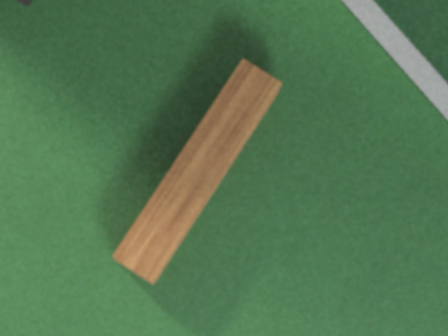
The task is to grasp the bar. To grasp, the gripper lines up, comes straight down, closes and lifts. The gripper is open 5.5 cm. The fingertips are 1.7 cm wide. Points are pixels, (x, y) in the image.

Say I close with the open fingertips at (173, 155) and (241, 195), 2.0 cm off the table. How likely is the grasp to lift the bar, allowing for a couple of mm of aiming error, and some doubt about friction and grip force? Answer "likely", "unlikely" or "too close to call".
likely
